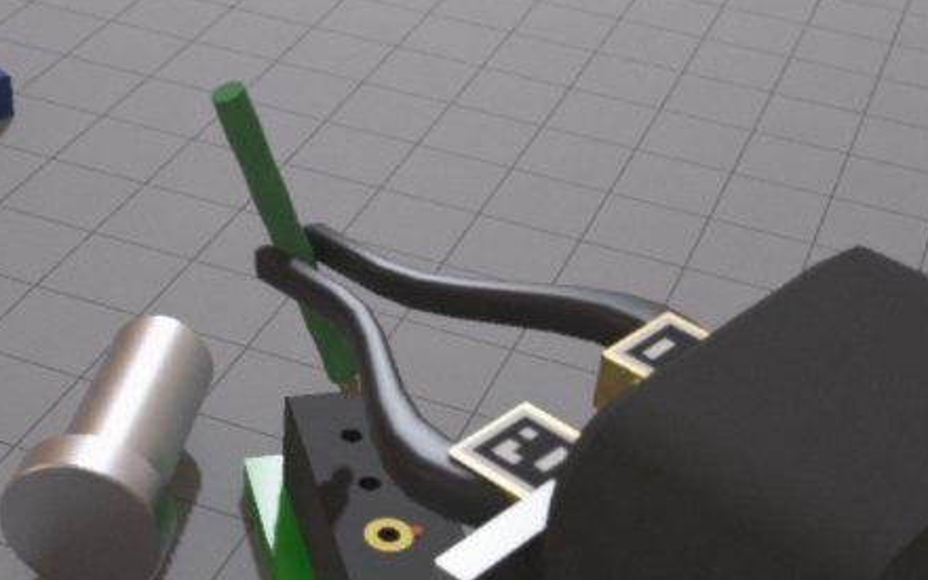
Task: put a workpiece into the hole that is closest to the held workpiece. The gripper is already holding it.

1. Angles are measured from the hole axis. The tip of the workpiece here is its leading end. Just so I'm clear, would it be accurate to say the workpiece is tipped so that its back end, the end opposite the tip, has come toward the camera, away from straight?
Yes
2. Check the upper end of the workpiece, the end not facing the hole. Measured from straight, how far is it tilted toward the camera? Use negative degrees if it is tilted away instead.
5°
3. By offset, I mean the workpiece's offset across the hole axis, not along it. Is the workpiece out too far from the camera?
Yes
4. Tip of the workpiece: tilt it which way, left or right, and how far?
21° to the left
